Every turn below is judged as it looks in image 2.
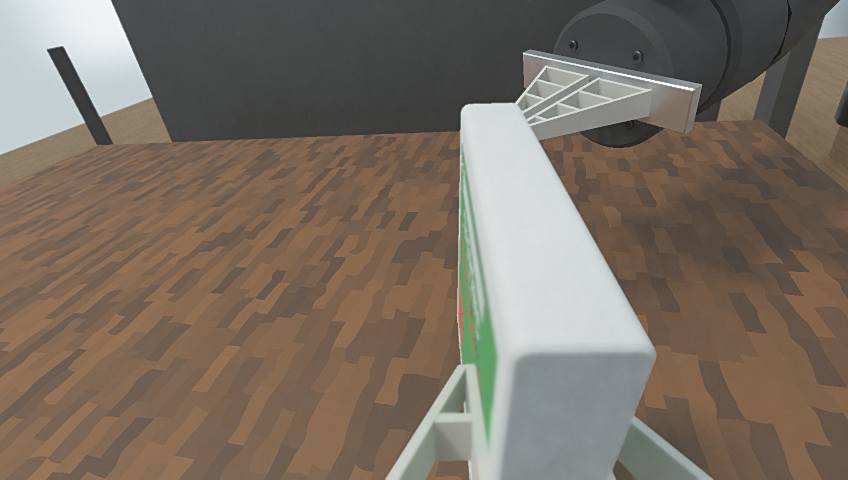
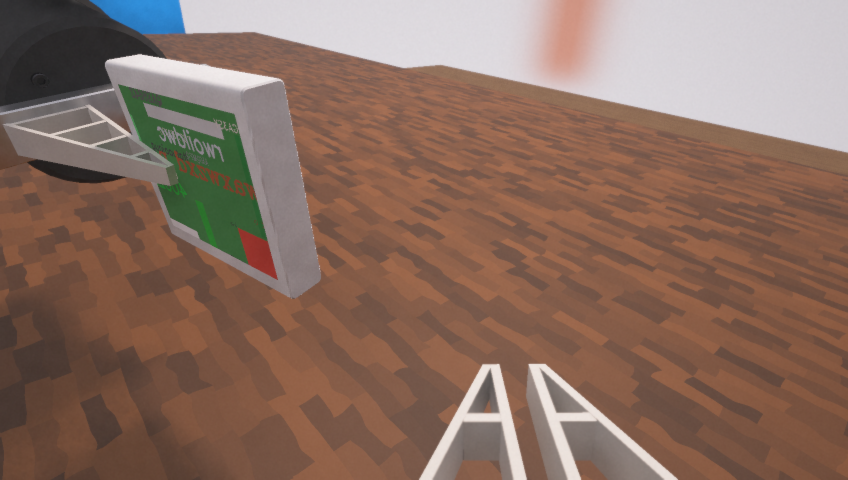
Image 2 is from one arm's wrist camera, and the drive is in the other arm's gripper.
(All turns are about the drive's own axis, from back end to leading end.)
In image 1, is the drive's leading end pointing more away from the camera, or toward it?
Away

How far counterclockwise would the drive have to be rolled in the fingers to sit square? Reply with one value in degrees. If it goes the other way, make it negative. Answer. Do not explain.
0

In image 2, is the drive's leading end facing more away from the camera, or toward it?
Toward
